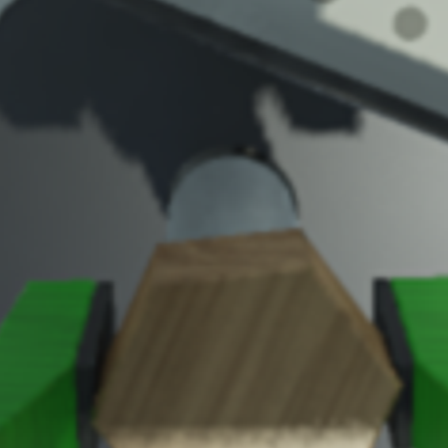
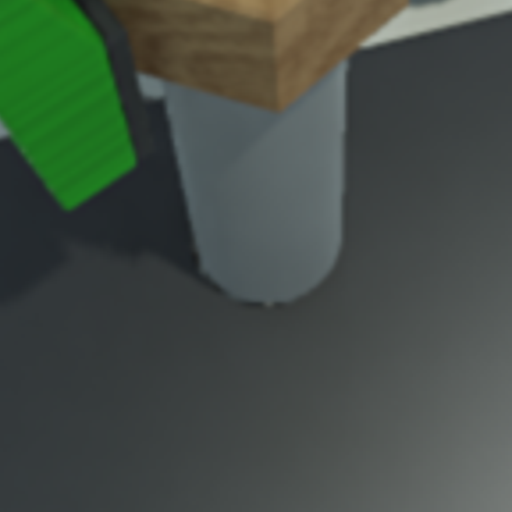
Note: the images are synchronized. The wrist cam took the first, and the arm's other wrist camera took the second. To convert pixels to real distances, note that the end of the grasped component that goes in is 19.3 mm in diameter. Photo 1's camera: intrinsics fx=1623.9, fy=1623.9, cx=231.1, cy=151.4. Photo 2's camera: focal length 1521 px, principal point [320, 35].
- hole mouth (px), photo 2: [264, 231]
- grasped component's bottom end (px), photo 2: [268, 233]
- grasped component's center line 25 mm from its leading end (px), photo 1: [234, 257]
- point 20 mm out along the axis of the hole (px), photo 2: [254, 188]
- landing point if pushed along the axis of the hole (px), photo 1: [232, 215]
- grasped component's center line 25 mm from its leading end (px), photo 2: [261, 158]
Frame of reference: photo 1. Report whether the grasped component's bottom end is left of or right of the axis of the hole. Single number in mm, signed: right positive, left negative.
0.2
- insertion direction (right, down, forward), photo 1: [0.06, -0.23, 0.97]
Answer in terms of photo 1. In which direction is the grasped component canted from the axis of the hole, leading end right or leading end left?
left
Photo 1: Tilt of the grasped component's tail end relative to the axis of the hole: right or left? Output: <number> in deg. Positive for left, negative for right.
-4
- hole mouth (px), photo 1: [232, 209]
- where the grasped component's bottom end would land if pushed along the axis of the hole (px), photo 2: [269, 236]
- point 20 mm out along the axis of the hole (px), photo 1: [223, 246]
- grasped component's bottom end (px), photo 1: [231, 219]
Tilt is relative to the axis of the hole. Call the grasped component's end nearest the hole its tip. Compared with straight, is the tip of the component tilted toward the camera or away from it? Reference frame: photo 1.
The tip is tilted 4° away from the camera.
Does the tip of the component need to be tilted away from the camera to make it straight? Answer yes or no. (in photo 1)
no
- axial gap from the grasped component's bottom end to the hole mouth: 2.0 mm
